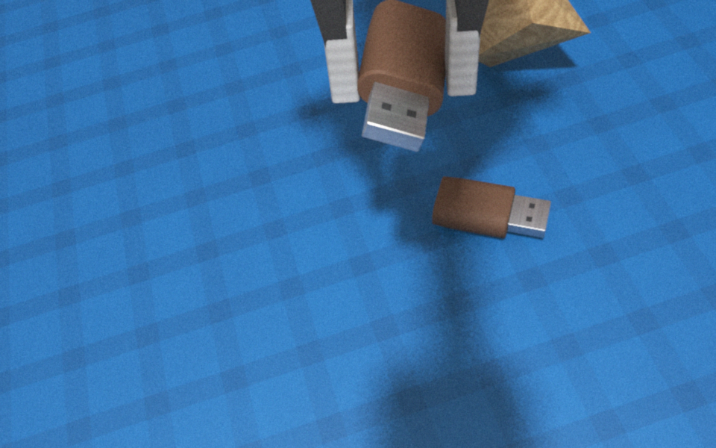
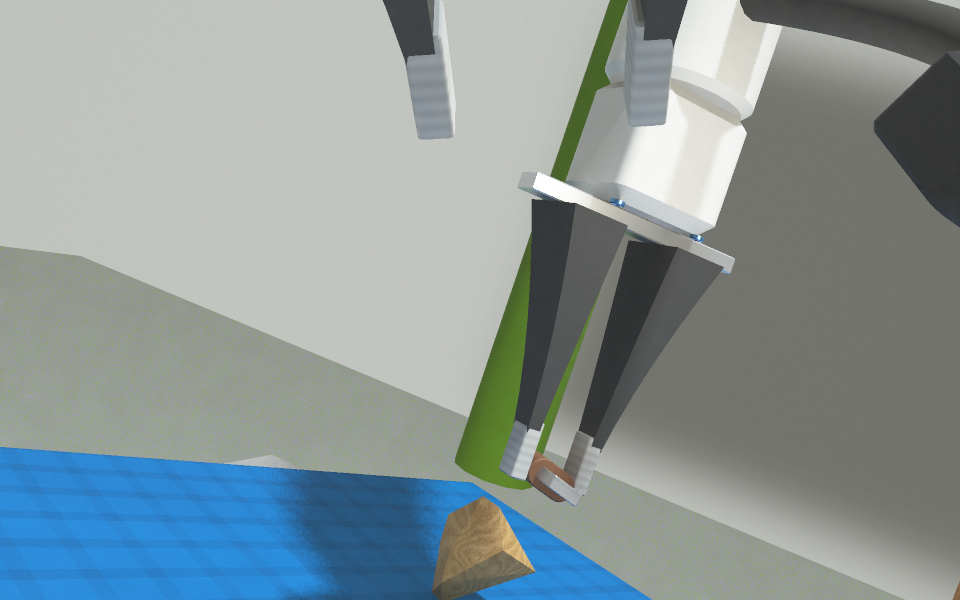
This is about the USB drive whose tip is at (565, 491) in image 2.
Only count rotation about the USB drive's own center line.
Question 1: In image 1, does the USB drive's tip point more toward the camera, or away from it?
Toward
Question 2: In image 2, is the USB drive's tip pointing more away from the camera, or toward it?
Toward
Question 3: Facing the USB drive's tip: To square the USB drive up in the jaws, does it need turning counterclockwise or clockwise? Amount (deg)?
Counterclockwise, 18°
